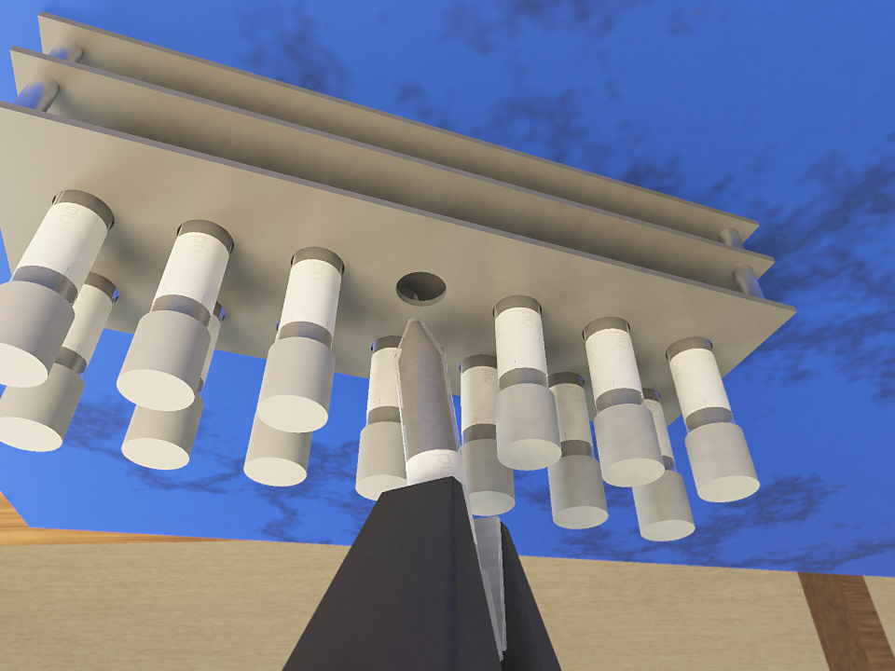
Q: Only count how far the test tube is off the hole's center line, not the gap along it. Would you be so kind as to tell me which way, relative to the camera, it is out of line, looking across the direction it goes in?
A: Toward the camera
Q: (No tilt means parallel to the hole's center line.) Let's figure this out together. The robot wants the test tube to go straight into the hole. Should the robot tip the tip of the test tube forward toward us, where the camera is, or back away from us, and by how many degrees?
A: Back away from us, 2 degrees.
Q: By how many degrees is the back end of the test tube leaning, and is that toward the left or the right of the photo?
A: 8°, toward the right.
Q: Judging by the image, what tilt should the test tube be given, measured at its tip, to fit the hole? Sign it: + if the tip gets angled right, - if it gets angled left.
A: 8°
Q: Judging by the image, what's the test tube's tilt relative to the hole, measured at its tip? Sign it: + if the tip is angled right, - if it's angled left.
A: -8°
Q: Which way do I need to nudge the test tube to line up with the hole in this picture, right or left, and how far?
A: Right, 1.2 mm
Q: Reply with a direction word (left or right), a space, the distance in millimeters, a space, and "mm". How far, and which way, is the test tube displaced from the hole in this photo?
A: left 1.2 mm
